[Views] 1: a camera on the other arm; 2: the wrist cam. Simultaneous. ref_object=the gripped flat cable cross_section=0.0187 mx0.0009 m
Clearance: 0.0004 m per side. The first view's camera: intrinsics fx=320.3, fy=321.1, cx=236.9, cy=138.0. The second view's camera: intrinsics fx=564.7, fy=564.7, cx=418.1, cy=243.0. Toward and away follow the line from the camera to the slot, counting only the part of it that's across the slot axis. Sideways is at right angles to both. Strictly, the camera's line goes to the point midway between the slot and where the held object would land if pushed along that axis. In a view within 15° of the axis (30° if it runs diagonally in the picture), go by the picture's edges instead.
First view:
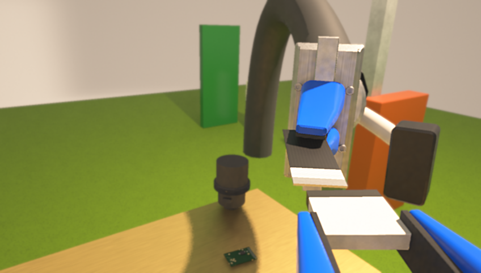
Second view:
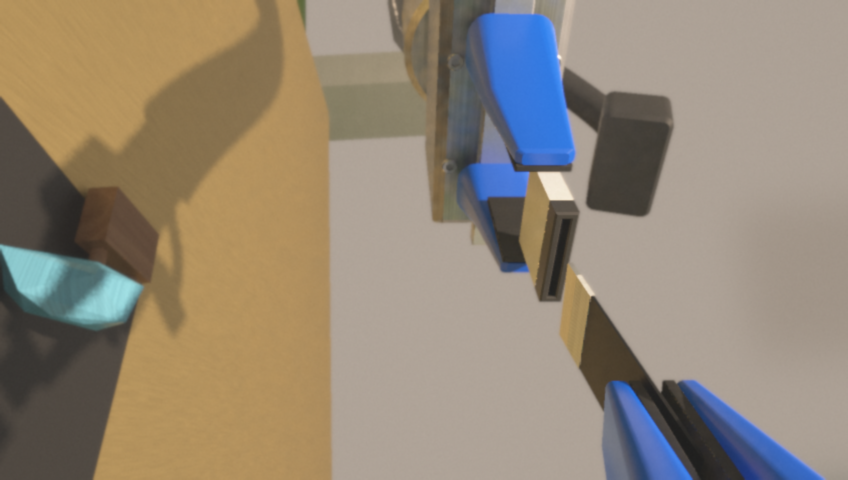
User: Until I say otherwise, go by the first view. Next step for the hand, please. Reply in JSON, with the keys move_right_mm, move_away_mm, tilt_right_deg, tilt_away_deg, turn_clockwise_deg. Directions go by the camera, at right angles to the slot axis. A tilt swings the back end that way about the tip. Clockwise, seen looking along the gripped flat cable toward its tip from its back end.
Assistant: {"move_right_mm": 4.5, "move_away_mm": 3.1, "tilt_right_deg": -4, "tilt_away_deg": 7, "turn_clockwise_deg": 4}
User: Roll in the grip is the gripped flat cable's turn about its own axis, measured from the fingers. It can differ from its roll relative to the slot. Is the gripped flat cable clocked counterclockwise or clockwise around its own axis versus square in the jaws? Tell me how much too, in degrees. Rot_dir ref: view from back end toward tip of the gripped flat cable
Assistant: 0 degrees
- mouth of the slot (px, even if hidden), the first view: (340, 196)
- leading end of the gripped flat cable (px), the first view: (320, 185)
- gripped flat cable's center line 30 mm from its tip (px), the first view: (307, 144)
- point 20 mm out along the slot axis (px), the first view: (326, 170)
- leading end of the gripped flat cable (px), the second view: (565, 299)
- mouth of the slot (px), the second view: (558, 260)
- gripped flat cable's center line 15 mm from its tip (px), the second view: (598, 353)
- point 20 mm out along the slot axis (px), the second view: (586, 328)
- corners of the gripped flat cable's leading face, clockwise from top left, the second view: (567, 262), (572, 262), (563, 333), (559, 334)
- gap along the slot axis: 6 mm
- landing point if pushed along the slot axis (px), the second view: (558, 281)
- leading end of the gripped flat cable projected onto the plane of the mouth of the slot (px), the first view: (324, 194)
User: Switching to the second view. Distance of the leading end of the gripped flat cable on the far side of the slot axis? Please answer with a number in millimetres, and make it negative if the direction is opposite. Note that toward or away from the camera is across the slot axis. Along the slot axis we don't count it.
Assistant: 5
